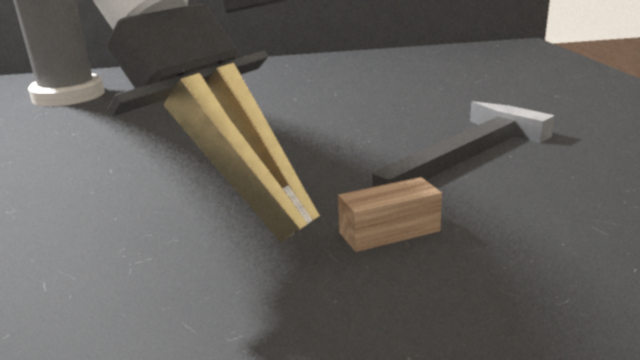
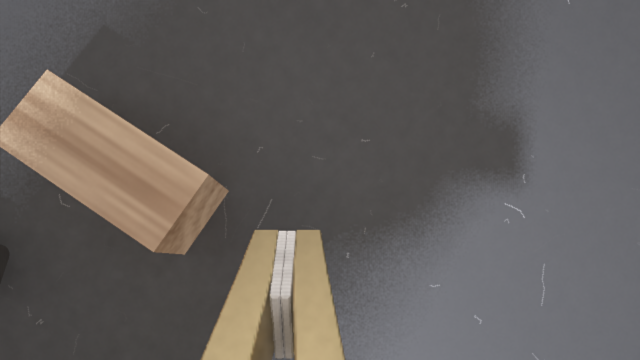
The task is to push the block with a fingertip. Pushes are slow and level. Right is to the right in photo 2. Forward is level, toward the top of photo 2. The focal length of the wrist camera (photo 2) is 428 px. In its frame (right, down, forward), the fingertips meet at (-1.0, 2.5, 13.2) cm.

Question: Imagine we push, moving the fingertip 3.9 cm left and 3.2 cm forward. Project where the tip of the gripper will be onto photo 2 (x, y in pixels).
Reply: (170, 159)

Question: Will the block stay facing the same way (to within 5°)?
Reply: No

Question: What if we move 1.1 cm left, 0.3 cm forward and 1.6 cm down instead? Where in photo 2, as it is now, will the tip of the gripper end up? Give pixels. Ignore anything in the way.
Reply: (260, 251)

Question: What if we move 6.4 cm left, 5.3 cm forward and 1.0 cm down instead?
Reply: (114, 110)
